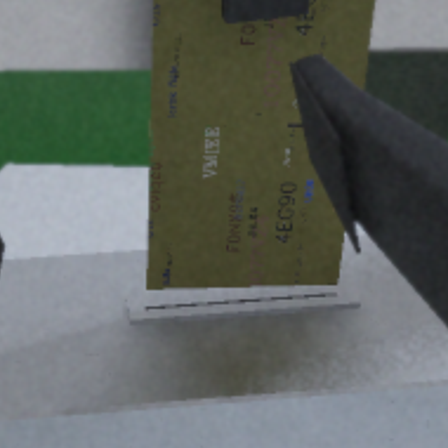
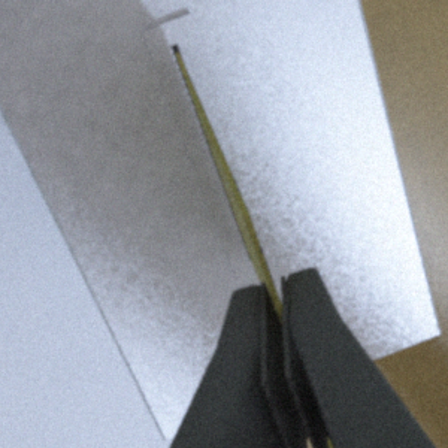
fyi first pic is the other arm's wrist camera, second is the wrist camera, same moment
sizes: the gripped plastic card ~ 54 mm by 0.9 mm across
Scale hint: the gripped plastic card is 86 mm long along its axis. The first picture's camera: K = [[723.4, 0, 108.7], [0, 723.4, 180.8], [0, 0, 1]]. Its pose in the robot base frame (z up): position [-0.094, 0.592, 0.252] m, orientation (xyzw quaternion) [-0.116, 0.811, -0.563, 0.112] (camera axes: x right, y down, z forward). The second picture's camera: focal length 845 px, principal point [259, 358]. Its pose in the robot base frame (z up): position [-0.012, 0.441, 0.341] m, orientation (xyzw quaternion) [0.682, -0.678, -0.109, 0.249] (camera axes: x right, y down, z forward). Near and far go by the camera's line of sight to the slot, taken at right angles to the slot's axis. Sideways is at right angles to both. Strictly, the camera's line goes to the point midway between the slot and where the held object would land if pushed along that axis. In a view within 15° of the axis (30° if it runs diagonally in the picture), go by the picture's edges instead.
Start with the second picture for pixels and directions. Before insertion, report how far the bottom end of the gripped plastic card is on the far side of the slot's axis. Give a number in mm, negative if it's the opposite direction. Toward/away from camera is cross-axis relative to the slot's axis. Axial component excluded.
+0.2

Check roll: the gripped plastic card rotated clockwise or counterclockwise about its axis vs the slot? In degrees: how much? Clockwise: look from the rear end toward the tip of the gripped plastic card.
0°

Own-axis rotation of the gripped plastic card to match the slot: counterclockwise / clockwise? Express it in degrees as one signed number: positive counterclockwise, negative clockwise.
0

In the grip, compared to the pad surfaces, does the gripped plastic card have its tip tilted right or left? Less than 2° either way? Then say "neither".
left

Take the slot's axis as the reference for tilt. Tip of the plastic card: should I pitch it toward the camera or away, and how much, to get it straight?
Away, 3°

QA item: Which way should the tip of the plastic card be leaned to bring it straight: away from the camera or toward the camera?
The tip should be leaned 3° away from the camera.
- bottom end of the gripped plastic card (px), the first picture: [242, 286]
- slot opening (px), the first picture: [241, 301]
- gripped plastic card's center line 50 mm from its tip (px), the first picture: [256, 114]
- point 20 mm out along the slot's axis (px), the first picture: [242, 236]
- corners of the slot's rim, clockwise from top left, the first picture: [147, 306], [333, 293], [335, 295], [148, 309]
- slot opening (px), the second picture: [216, 160]
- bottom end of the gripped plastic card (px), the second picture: [219, 167]
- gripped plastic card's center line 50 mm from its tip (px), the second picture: [258, 264]
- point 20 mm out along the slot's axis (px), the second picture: [230, 187]
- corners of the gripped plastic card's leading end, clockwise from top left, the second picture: [177, 59], [181, 58], [254, 259], [251, 261]
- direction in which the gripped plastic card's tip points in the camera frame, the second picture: [-0.18, -0.54, 0.82]
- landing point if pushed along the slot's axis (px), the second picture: [216, 161]
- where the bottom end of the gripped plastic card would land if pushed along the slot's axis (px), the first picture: [242, 301]

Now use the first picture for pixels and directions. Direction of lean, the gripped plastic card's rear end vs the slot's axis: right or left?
right

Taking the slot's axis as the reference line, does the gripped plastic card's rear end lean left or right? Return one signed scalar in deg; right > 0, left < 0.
+3
